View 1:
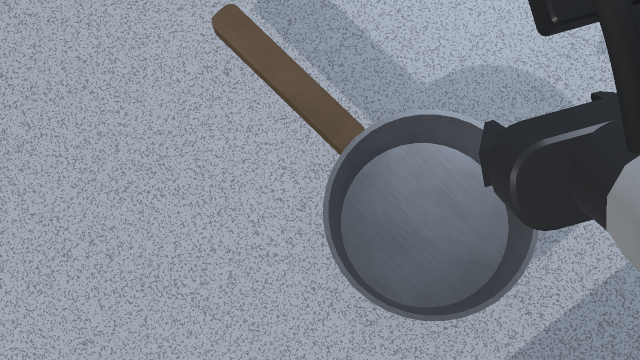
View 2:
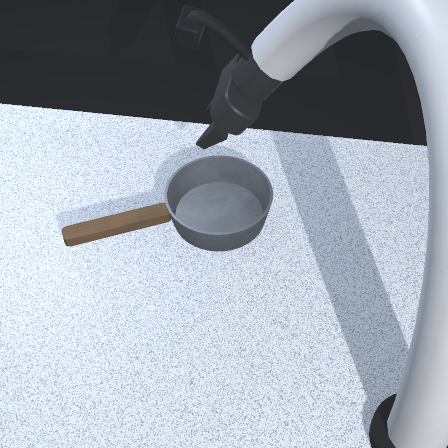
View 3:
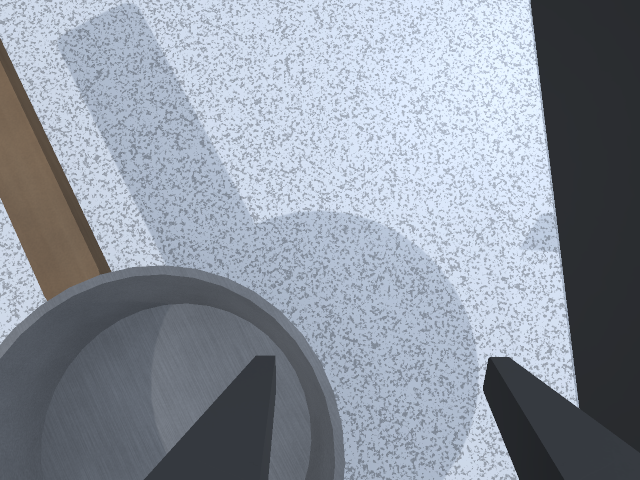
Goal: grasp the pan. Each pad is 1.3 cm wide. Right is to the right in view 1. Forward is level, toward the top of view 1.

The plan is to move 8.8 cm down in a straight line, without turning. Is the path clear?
No
